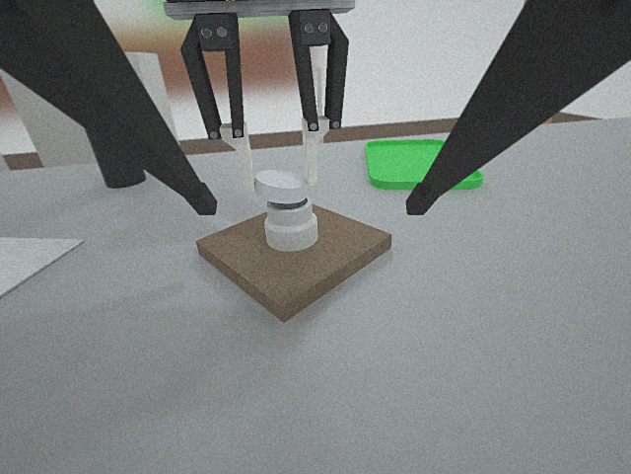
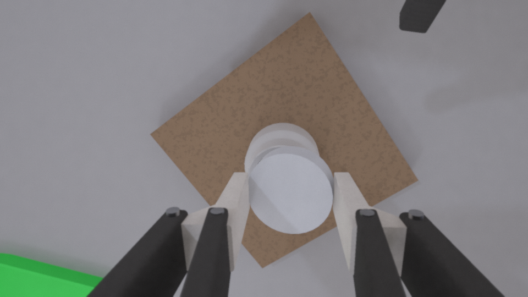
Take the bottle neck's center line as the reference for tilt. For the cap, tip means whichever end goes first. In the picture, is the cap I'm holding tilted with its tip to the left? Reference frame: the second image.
No

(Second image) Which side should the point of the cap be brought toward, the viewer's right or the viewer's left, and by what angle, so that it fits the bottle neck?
The viewer's left, 11°

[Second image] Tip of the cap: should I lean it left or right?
Left.

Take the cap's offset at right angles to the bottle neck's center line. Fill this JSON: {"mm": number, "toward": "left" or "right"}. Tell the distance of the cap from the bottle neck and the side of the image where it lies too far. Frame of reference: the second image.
{"mm": 5.7, "toward": "right"}

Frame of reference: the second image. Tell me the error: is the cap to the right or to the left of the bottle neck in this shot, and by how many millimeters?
To the right, 5.7 millimeters
